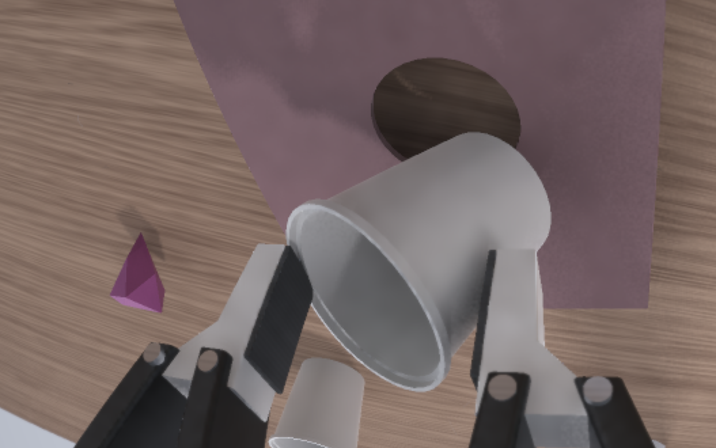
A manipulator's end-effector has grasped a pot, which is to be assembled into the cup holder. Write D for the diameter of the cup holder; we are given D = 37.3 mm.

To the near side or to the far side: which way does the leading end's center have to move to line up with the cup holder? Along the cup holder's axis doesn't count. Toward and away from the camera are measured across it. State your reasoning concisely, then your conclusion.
Leading end at (492, 196), cup holder at (444, 123)
Gap along the axis ≈ 8.8 mm
Pushed straight in, it lands at (496, 171)
Its miss has a component of 34.5 px to the far side
Scale that way ≈ 2.99 px/mm
Offset = 34.5 / 2.99 = 11.5 mm
Answer: Near side
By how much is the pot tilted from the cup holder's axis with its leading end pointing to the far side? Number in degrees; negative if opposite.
3
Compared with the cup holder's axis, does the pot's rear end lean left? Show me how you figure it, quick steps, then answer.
Leading end at (492, 196)
30 mm back along its center line: (409, 262)
If it were straight, that would be at (474, 297)
The difference has a component of 70.7 px left
At about 4.67 px/mm, that's 70.7 / 4.67 = 15.1 mm
Its rear end leans asin(15.1 / 30) = 30° that way, so its leading end points right
Answer: Yes
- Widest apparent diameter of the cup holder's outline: 152 px
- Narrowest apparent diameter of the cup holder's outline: 117 px
